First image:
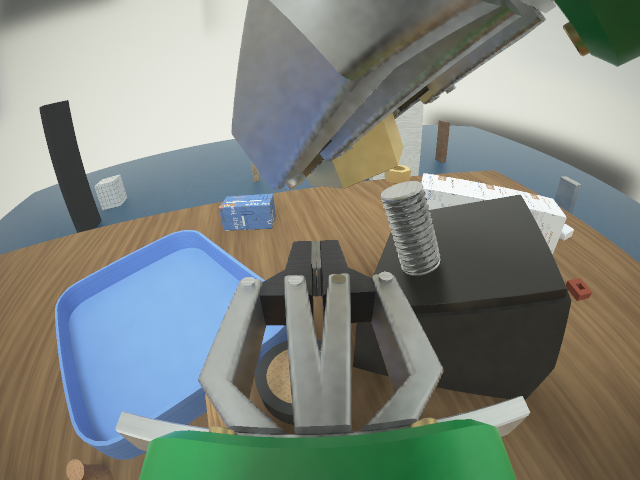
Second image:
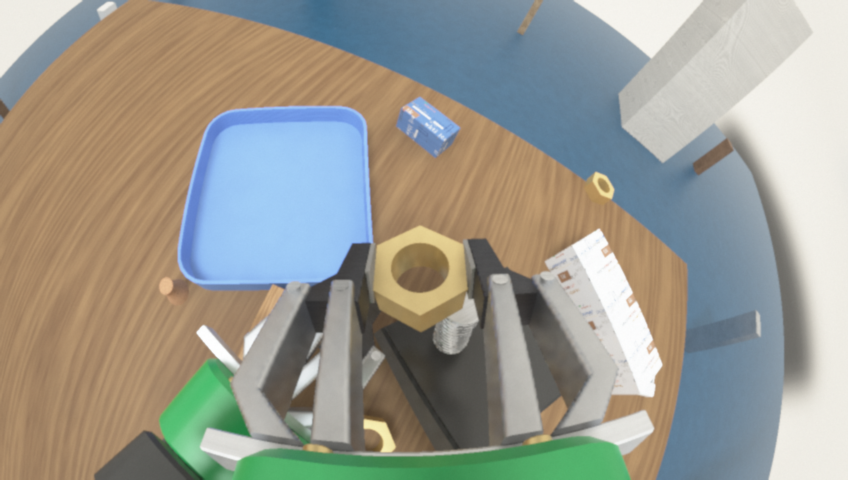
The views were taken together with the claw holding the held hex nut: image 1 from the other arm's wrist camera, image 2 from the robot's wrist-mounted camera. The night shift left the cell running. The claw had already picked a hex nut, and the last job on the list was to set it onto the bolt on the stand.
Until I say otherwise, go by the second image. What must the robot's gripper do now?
Swing the hex nut's rear end 3.3° right and 6.2° away from the camera, pivoting on its leading end. Move the hex nut 19 mm right and 8 mm away from the camera. Then slide it straight on.
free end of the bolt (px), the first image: (401, 189)
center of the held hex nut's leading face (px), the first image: (358, 165)
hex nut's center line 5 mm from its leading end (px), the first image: (353, 153)
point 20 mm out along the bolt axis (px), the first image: (386, 144)
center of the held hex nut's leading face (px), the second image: (420, 288)
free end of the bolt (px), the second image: (462, 305)
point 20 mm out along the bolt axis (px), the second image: (471, 281)
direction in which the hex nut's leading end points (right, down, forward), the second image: [0.01, 0.59, 0.81]
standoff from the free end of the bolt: 18 mm
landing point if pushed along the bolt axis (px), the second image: (418, 310)
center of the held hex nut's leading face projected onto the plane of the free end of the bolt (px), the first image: (374, 211)
